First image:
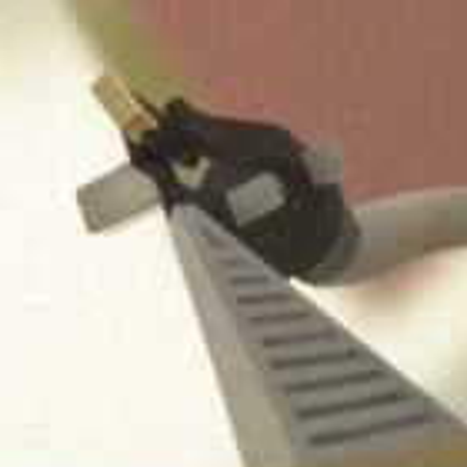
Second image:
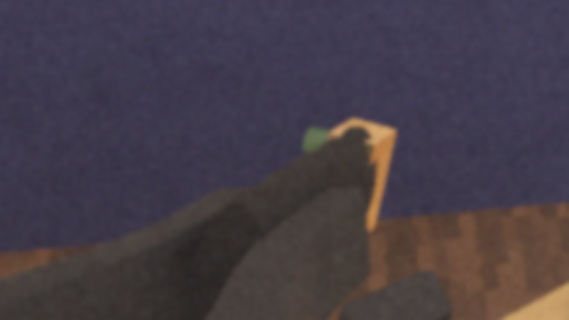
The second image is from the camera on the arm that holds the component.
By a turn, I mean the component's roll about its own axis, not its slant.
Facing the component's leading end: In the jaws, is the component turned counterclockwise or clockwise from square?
counterclockwise
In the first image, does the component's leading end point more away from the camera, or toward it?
toward
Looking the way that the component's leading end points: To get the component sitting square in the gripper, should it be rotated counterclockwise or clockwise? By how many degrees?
16 degrees counterclockwise
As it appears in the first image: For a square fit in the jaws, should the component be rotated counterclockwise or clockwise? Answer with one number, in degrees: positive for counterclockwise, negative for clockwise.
-16
